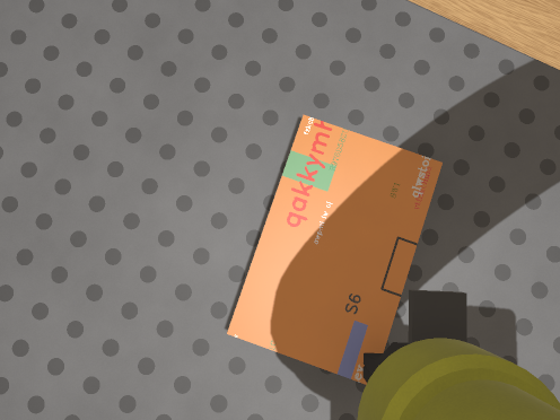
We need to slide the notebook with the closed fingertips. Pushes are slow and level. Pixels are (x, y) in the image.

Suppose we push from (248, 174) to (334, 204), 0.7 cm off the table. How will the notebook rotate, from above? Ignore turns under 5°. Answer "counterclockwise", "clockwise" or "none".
clockwise

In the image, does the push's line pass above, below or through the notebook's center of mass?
Above it

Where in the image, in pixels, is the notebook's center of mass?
(335, 246)

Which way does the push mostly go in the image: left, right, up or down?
right
